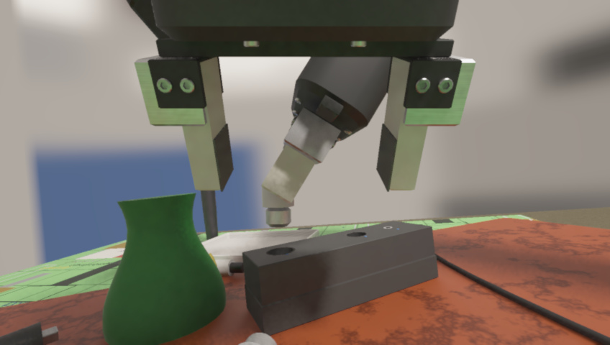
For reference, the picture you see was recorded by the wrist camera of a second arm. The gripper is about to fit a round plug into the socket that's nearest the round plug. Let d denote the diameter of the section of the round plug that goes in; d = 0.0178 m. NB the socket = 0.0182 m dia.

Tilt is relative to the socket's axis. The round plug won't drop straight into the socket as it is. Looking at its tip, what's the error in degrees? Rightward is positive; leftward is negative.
-5°
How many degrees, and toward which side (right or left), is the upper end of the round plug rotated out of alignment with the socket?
5° to the right
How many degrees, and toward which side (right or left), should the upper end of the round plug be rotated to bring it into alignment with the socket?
5° to the left
